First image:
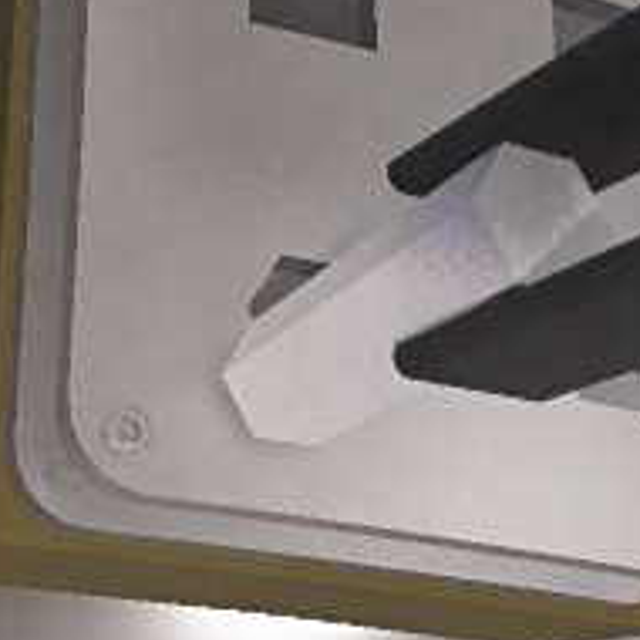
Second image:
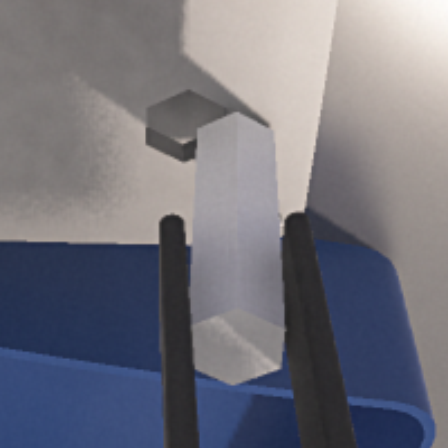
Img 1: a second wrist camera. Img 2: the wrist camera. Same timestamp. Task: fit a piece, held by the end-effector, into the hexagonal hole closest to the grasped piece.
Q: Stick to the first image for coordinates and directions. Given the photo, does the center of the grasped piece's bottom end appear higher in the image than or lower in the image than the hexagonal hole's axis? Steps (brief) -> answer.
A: Tip at (283, 384), hexagonal hole at (312, 318)
Gap along the axis ≈ 0.8 mm
Pushed straight in, it lands at (280, 386)
Its miss has a component of 71.7 px toward the bottom of the picture
Scale that way ≈ 10.02 px/mm
Offset = 71.7 / 10.02 = 7.2 mm
Final answer: Lower

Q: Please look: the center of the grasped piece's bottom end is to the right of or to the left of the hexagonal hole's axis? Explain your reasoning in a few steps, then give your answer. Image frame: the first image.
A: Tip at (283, 384), hexagonal hole at (312, 318)
Gap along the axis ≈ 0.8 mm
Pushed straight in, it lands at (280, 386)
Its miss has a component of 35.7 px to the left
Scale that way ≈ 9.54 px/mm
Offset = 35.7 / 9.54 = 3.7 mm
Final answer: Left

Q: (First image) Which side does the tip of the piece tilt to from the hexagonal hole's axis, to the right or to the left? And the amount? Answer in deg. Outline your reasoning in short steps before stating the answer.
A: Tip at (283, 384)
30 mm back along its center line: (457, 274)
If it were straight, that would be at (435, 297)
The difference has a component of 25.5 px to the right
At about 11.09 px/mm, that's 25.5 / 11.09 = 2.3 mm
Its tail end leans asin(2.3 / 30) = 4° that way, so its tip points to the left
Final answer: 4° left

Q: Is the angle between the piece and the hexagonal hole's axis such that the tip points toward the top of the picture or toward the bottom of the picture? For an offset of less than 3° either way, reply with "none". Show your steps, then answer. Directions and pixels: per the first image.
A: Tip at (283, 384)
30 mm back along its center line: (457, 274)
If it were straight, that would be at (435, 297)
The difference has a component of 26.6 px toward the top of the picture
At about 12.07 px/mm, that's 26.6 / 12.07 = 2.2 mm
Its tail end leans asin(2.2 / 30) = 4° that way, so its tip points toward the bottom of the picture
Final answer: Down
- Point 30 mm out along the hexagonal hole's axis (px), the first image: (464, 221)
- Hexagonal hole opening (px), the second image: (186, 127)
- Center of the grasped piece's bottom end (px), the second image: (234, 148)
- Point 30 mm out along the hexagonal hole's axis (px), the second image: (195, 271)
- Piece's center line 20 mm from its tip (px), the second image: (235, 232)
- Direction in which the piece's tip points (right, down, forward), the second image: [0.06, -0.49, 0.87]
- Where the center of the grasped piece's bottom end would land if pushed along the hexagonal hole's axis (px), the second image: (234, 144)
